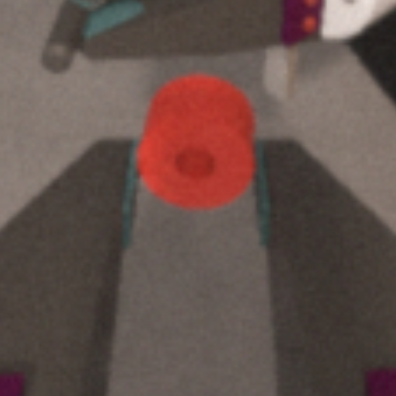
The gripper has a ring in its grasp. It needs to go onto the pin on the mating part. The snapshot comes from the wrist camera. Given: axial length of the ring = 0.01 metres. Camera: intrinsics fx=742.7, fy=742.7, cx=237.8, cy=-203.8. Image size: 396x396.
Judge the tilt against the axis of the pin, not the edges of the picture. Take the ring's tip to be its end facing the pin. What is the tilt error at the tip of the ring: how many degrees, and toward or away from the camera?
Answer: 8° toward the camera
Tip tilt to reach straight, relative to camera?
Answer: 8° away from the camera.
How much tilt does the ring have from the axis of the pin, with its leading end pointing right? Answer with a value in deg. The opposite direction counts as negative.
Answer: 4
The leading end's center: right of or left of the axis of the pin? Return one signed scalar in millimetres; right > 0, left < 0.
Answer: 29.4
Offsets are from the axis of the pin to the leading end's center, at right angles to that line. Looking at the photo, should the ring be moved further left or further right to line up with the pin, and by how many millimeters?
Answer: Further left, 29.4 mm
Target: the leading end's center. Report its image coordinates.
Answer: [201, 119]
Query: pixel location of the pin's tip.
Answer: [55, 62]
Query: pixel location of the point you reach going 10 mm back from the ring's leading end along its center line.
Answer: [195, 161]
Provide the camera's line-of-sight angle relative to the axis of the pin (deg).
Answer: 33°
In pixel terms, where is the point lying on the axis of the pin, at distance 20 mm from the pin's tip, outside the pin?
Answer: [32, 125]
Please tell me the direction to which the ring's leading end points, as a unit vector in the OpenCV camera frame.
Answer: [0.05, -0.31, 0.95]
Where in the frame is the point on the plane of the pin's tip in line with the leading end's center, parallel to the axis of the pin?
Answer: [201, 77]
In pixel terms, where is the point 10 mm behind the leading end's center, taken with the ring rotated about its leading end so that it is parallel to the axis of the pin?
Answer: [200, 155]
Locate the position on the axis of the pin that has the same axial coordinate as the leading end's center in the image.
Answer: [40, 104]
